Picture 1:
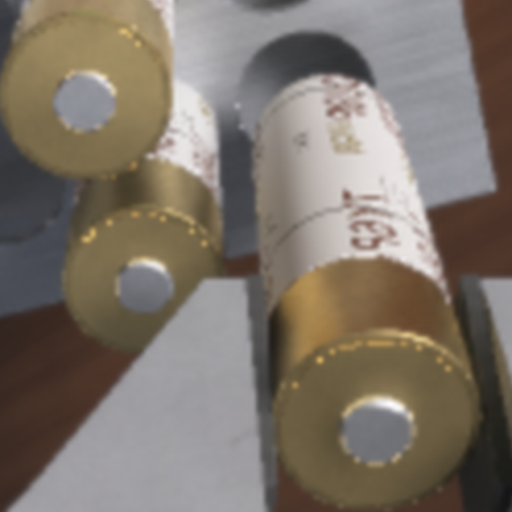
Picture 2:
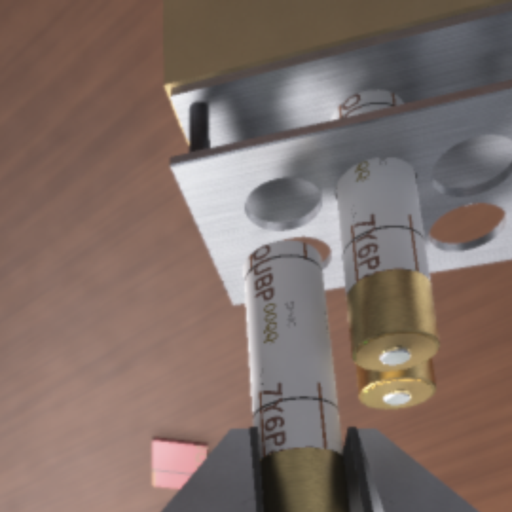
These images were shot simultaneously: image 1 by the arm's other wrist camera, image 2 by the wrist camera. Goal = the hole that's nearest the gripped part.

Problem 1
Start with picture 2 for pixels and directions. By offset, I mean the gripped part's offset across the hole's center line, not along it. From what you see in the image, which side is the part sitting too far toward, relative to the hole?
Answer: The left
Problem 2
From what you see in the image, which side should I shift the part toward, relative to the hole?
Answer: The right
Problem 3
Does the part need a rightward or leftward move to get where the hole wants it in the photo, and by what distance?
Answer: Rightward, 1.1 mm
